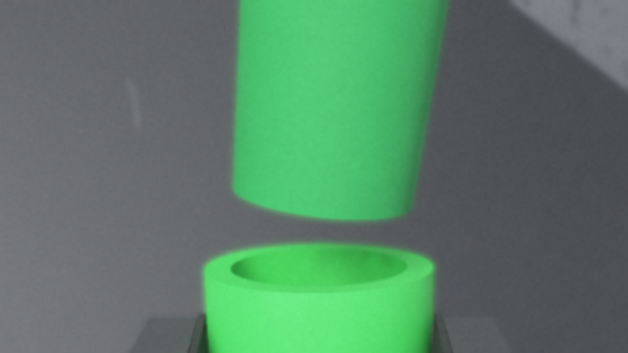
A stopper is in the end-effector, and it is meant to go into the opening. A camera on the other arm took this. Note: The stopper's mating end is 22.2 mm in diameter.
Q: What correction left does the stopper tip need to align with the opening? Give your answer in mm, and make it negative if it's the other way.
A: 1
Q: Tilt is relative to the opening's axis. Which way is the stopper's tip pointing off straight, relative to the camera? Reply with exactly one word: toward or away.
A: away
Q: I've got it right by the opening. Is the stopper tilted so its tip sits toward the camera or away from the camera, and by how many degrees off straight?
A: Tip away from the camera, 4.9°
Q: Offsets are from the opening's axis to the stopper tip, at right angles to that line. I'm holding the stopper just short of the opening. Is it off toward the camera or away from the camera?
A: It's off toward the camera.
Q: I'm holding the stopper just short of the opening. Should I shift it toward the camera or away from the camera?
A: I should shift it away from the camera.
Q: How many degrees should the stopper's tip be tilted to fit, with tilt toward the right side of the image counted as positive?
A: 6.8°
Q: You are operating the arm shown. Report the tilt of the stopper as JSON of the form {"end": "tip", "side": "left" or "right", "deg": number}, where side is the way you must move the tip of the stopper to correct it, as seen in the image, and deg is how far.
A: {"end": "tip", "side": "right", "deg": 6.8}
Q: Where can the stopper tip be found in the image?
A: (322, 195)
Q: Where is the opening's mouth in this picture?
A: (318, 265)
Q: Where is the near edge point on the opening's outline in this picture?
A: (318, 286)
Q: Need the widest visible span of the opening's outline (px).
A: 177 px
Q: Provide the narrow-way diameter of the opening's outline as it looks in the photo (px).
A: 38 px
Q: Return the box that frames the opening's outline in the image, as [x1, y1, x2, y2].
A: [230, 248, 407, 286]
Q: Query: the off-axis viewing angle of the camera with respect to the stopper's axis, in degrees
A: 76.9°
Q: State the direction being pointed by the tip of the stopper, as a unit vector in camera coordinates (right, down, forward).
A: [-0.11, 0.92, 0.39]
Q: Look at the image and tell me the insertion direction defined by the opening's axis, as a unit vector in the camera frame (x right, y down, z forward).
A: [0.01, 0.95, 0.31]
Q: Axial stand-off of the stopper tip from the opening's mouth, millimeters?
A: 10 mm
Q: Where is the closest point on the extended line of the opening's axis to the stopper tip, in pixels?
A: (317, 184)
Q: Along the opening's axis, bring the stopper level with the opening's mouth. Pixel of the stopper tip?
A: (323, 282)
